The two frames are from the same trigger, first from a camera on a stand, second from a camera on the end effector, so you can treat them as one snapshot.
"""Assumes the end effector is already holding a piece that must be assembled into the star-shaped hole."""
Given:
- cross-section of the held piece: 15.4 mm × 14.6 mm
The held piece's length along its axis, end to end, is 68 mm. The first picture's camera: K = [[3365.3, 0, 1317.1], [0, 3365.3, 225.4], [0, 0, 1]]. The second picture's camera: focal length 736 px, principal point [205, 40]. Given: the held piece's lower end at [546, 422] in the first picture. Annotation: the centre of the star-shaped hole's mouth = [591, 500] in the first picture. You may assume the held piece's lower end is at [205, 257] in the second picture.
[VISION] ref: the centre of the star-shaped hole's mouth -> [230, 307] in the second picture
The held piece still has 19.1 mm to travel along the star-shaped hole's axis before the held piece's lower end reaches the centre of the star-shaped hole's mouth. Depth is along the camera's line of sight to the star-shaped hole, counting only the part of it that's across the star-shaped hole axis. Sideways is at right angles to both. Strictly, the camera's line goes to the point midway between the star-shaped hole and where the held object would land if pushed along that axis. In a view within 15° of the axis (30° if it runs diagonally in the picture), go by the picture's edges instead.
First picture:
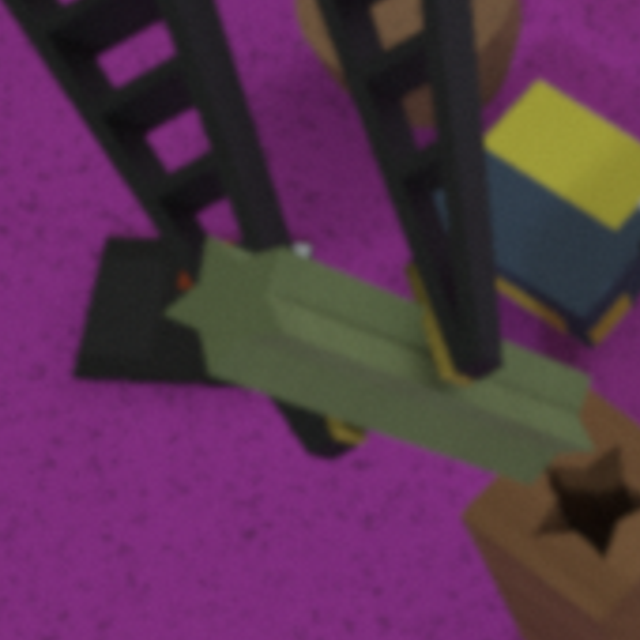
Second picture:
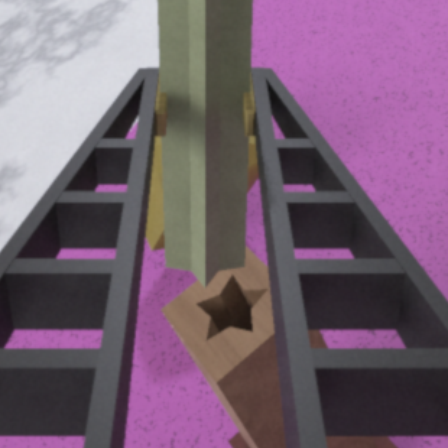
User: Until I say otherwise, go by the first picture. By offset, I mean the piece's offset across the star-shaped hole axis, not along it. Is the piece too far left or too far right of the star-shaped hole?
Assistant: left
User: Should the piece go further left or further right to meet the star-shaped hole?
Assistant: right
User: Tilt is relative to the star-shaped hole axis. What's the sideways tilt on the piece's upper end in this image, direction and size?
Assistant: Left, 22°
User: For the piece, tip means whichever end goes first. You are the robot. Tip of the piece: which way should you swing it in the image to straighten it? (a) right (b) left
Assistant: b
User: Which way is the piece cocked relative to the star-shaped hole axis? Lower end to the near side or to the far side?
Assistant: Far side
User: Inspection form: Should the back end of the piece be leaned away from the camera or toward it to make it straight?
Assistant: The back end should be leaned 4° away from the camera.
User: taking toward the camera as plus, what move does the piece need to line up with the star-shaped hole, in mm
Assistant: +3.1 mm
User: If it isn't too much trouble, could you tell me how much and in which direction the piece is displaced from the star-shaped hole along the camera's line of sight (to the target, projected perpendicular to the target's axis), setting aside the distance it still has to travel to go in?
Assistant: 3.1 mm away from the camera
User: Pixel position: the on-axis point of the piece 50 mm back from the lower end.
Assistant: [322, 336]
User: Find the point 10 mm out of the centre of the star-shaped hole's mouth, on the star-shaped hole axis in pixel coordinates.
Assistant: [578, 468]
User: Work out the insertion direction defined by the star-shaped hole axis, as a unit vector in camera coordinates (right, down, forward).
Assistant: [-0.02, 0.48, 0.88]
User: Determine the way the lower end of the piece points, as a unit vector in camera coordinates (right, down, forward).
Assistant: [0.29, 0.25, 0.93]
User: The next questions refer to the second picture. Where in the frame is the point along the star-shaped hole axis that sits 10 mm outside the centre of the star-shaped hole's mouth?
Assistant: [213, 277]
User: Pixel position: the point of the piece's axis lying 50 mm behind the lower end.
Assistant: [205, 26]
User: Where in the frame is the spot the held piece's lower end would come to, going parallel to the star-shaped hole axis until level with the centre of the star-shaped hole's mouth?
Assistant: [238, 317]
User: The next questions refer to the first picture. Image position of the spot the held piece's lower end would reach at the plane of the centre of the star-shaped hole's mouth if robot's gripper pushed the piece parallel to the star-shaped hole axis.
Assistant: [572, 485]
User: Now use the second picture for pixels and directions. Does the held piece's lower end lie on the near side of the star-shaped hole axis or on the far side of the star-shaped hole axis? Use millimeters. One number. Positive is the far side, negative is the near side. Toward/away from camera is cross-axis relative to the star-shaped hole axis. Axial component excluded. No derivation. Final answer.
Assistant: -3.4
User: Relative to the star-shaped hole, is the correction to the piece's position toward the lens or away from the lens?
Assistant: Away from the lens
